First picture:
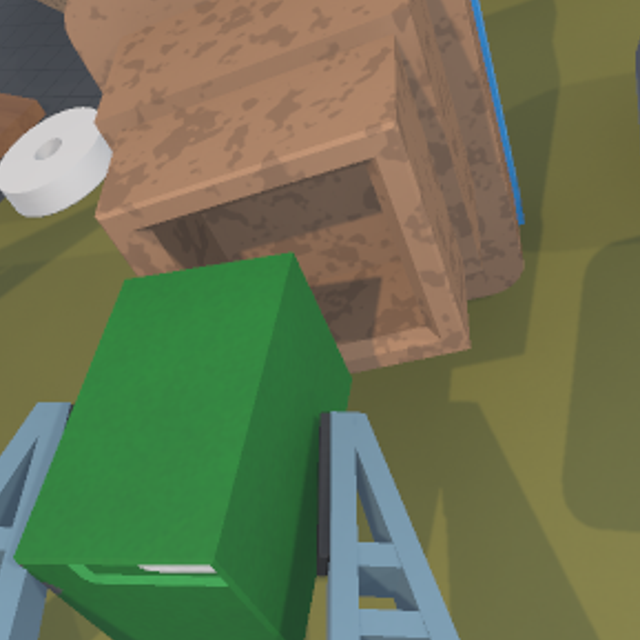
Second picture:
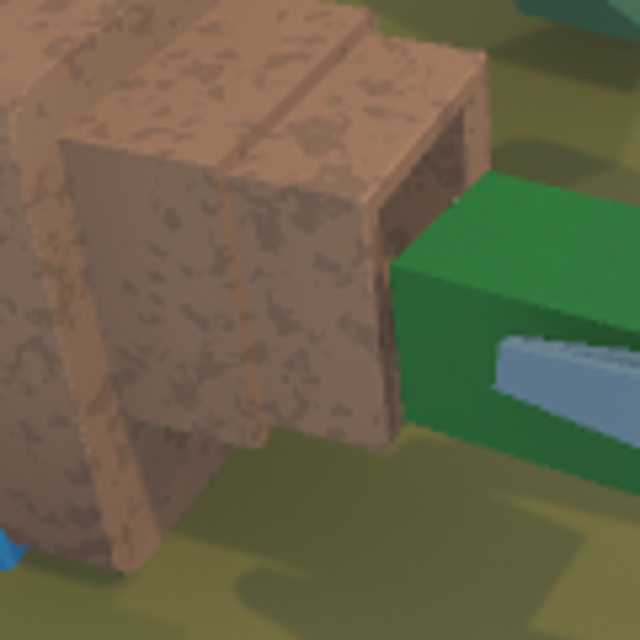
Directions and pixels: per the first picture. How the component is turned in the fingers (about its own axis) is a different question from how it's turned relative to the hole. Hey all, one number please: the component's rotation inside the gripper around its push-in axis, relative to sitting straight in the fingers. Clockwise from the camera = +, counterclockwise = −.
-22°
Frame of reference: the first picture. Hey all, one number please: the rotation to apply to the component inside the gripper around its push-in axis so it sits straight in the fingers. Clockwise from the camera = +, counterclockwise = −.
22°
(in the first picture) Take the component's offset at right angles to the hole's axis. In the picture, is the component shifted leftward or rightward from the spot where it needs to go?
It's shifted leftward.
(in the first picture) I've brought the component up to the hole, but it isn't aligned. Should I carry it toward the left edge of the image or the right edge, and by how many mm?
The right edge, 5.1 mm
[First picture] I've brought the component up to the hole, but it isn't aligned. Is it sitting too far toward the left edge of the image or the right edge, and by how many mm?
The left edge, 5.1 mm
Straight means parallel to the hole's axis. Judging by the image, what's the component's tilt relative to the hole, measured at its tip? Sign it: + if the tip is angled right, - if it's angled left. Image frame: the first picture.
7°
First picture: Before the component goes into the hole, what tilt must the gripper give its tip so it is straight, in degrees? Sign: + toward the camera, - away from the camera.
-2°
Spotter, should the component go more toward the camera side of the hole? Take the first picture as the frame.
Yes
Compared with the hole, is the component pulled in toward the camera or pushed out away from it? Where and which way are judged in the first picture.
Pushed out
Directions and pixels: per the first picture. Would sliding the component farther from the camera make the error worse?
Yes
